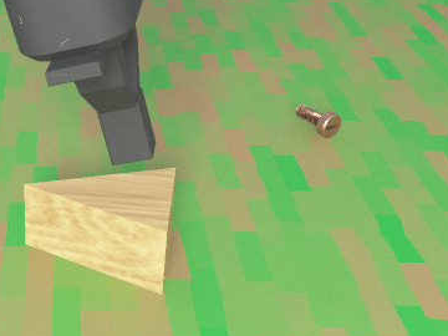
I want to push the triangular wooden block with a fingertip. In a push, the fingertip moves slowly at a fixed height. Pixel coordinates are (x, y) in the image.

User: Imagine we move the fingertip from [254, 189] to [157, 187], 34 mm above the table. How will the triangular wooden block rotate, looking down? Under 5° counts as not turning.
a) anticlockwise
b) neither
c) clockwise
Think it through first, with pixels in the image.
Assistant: In the image, it goes mostly left.
The center of mass is at [120, 223]. Projected to the push's height, it's at [121, 203].
The push's line passes above the center of mass.
Pushing left, above the center of mass, turns it counterclockwise.
Answer: a
